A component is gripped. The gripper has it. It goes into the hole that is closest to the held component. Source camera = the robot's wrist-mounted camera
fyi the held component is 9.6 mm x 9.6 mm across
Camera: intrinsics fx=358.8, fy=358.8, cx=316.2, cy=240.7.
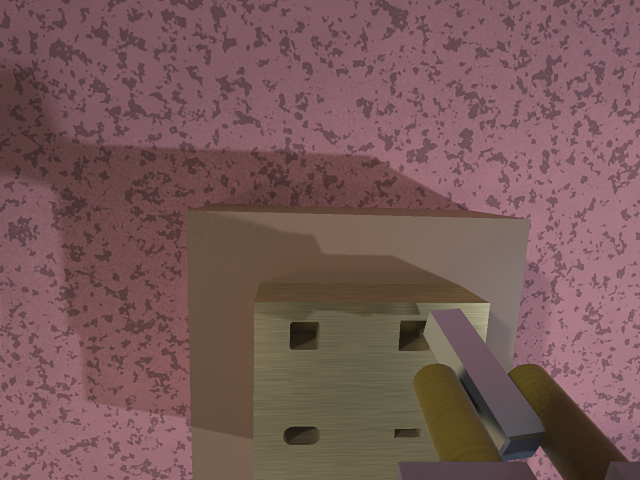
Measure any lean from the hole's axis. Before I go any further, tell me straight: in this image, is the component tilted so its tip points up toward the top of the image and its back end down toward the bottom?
Yes

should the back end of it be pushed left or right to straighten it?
left

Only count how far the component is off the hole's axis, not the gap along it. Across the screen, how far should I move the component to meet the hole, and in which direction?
5 mm to the left

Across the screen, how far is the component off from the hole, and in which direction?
5 mm to the right

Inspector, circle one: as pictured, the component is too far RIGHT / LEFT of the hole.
Right

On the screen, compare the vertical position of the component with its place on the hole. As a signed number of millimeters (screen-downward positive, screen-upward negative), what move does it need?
+8 mm

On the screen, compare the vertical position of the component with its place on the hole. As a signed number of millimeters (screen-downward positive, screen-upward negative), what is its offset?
-8 mm
